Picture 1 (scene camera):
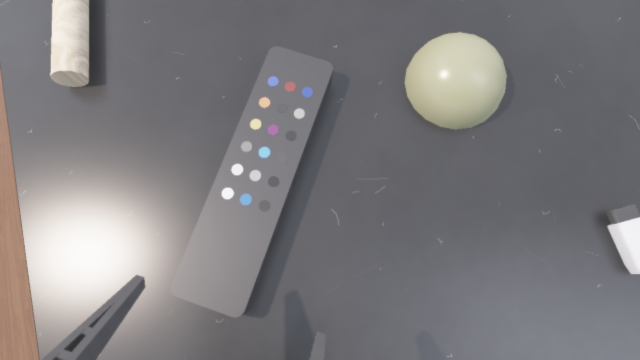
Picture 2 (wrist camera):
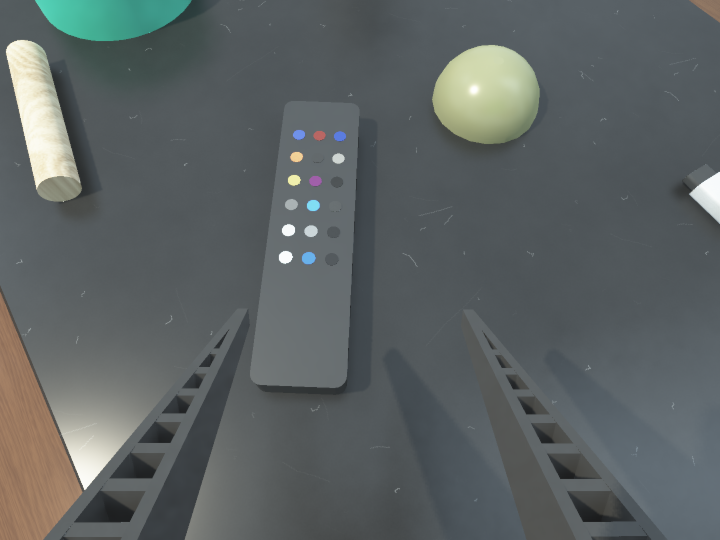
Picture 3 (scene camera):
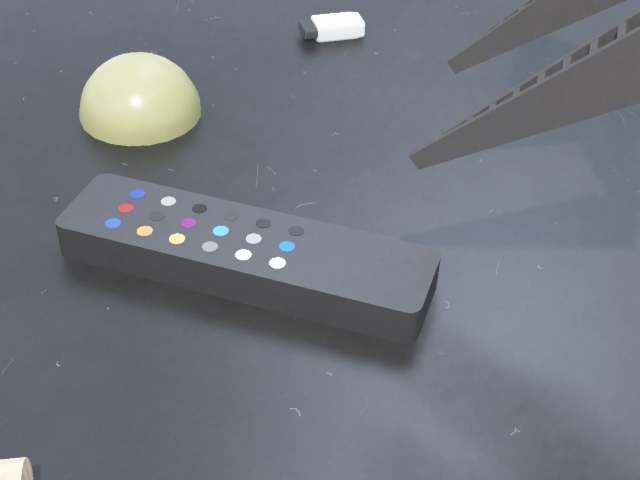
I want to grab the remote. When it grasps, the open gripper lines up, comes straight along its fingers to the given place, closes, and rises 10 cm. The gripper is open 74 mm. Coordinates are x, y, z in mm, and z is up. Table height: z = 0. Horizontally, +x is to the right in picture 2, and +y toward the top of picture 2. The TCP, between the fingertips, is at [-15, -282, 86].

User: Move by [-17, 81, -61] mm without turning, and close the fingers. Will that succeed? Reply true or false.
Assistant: false

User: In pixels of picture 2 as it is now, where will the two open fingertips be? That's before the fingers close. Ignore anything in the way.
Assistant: [253, 207] and [393, 208]
